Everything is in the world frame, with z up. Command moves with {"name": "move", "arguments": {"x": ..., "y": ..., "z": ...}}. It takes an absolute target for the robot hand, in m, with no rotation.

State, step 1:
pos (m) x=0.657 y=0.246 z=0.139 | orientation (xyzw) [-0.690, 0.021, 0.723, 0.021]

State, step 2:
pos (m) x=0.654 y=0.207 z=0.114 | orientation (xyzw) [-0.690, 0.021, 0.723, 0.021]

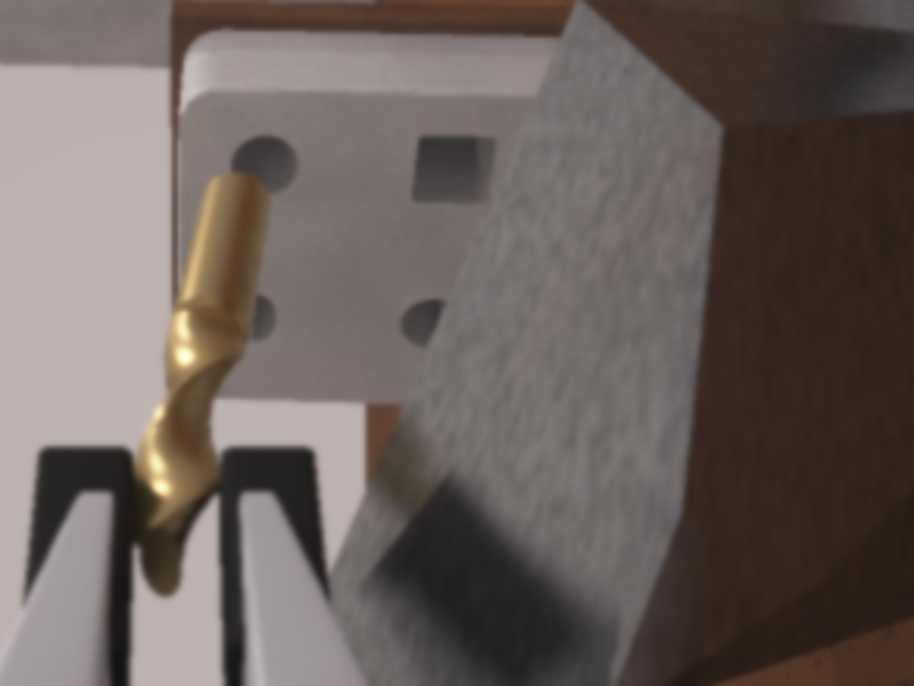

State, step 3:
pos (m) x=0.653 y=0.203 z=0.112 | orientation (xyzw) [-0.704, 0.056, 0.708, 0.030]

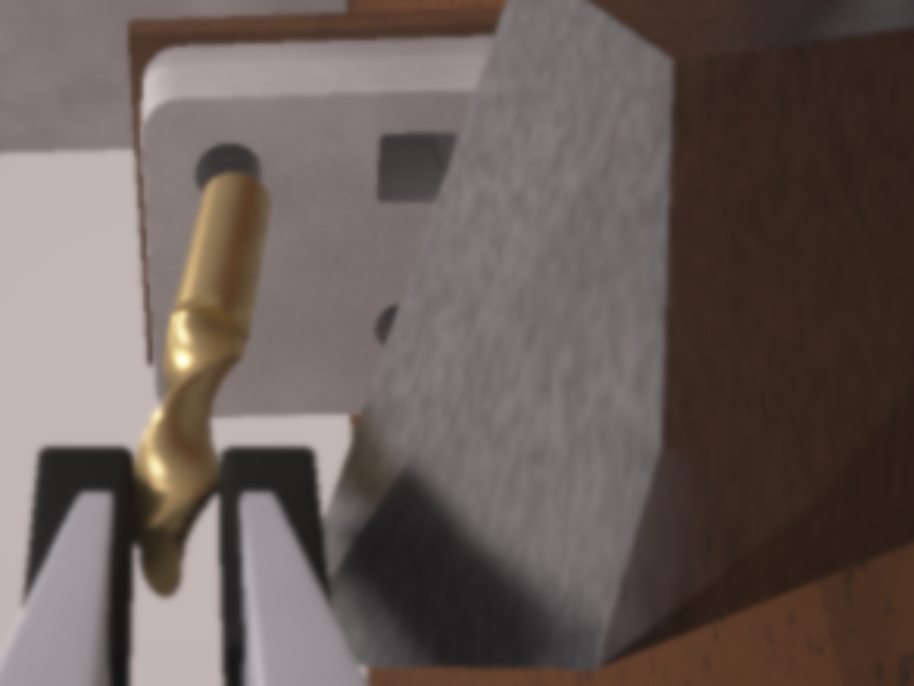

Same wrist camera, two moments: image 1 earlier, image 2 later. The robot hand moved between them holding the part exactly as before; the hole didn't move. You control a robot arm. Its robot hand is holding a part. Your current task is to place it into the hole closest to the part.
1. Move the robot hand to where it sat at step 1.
{"name": "move", "arguments": {"x": 0.657, "y": 0.246, "z": 0.139}}
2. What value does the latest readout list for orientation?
[-0.704, 0.056, 0.708, 0.030]
